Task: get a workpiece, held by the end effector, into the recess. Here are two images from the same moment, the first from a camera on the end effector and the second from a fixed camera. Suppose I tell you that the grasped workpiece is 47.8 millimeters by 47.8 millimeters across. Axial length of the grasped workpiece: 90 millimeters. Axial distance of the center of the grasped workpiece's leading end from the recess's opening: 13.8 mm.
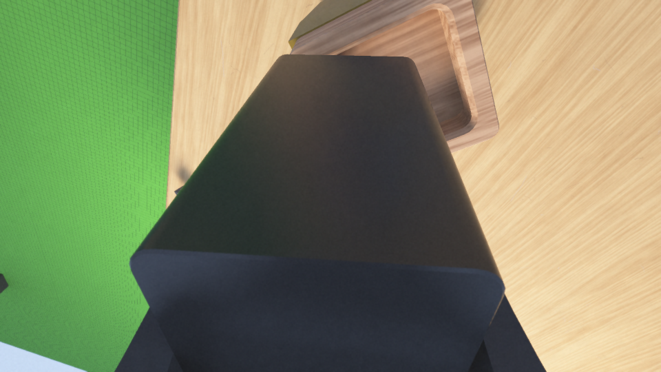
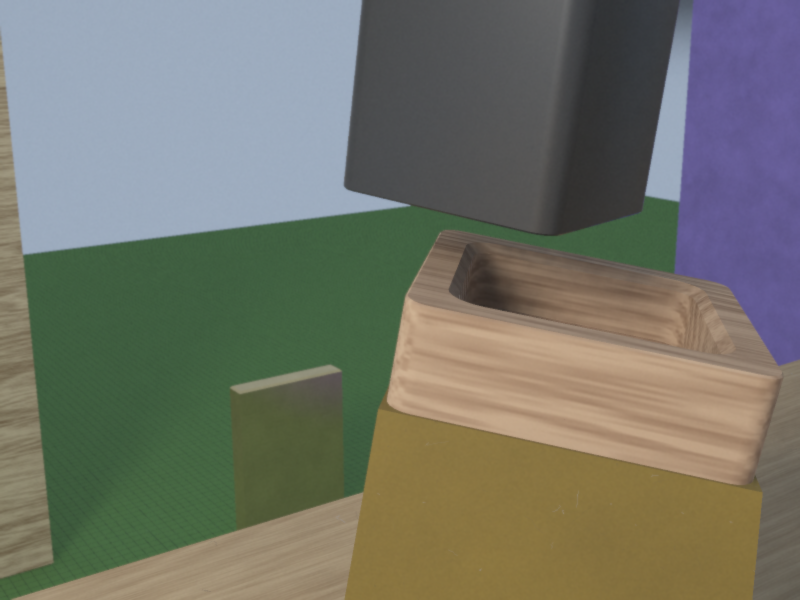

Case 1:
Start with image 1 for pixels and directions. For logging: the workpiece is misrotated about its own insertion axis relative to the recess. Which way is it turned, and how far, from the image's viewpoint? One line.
clockwise 25.3 degrees

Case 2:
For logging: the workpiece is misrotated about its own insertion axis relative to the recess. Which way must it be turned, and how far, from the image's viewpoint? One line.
counterclockwise 25.3 degrees

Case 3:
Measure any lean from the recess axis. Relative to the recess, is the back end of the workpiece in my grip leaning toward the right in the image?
No

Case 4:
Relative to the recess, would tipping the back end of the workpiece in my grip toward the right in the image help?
Yes
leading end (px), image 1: [343, 121]
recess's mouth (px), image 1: [398, 97]
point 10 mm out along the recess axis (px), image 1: [402, 106]
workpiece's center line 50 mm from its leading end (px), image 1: [333, 206]
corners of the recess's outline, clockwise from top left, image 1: [315, 66], [444, 4], [475, 125], [364, 168]
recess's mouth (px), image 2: [587, 291]
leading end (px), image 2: [496, 199]
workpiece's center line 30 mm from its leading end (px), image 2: [517, 51]
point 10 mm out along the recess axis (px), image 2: [598, 244]
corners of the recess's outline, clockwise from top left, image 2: [476, 242], [694, 285], [729, 354], [456, 298]
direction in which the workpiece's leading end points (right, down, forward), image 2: [-0.11, 0.95, 0.27]
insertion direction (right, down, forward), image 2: [-0.17, 0.94, 0.28]
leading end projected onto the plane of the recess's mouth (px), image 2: [483, 264]
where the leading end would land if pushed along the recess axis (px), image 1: [343, 107]

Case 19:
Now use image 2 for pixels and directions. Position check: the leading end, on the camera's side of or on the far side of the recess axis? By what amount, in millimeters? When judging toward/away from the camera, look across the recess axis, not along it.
far side, 4.7 mm
